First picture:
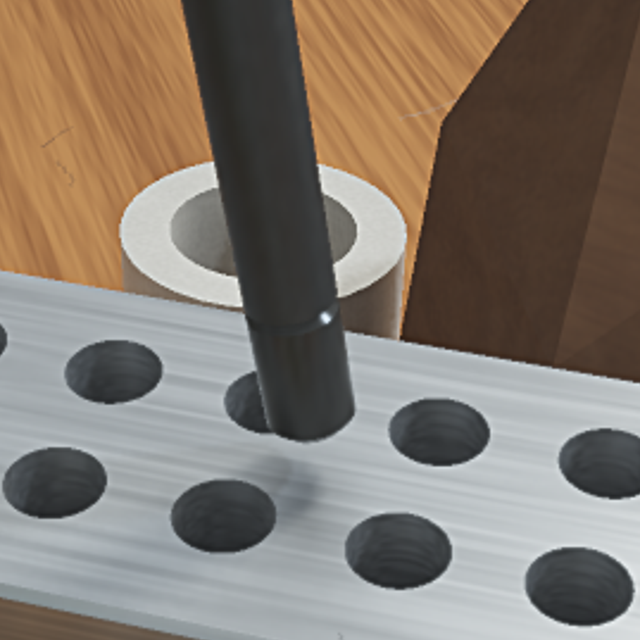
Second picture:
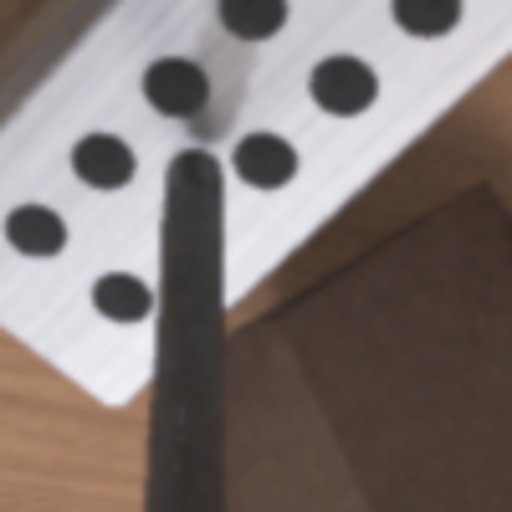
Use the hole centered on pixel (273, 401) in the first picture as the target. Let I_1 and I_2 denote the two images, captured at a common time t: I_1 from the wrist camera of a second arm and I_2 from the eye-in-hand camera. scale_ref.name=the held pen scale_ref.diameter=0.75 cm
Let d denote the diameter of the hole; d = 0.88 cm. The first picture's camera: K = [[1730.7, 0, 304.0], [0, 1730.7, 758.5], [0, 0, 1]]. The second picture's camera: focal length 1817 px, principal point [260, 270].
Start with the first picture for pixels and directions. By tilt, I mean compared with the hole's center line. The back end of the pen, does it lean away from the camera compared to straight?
Yes

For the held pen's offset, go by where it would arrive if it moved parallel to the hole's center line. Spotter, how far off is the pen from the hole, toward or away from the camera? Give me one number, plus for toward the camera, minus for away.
+7.8 mm

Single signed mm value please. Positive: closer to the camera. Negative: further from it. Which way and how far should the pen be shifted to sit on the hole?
-7.8

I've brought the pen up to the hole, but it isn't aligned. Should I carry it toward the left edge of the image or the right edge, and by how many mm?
The left edge, 3.3 mm

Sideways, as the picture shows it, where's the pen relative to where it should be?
Too far right

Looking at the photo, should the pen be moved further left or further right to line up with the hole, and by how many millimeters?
Further left, 3.3 mm

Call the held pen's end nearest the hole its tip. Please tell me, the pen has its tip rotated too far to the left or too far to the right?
Too far to the right.

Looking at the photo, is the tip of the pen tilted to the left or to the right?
To the right.
